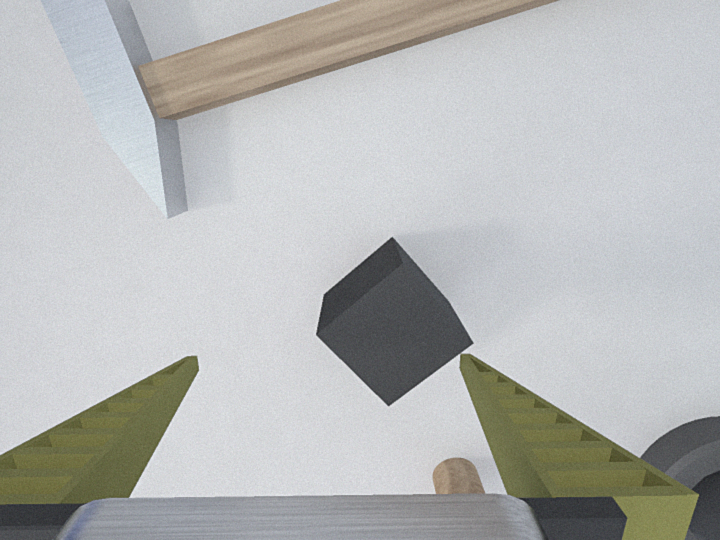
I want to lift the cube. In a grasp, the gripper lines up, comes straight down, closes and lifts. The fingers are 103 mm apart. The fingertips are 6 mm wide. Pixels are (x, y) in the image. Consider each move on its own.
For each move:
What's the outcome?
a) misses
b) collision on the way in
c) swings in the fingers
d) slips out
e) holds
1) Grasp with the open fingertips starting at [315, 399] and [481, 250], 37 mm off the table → e
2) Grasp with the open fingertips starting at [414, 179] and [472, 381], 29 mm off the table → d
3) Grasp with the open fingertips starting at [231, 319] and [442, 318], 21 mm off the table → b
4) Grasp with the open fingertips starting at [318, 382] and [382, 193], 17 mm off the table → d
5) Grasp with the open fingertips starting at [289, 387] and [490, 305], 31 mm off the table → e
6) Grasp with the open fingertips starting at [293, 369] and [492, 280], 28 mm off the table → e
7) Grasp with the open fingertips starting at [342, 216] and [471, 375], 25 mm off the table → e
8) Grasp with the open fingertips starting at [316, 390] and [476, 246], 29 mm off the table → e
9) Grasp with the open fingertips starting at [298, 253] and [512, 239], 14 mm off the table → d
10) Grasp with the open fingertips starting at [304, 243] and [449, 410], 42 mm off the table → e
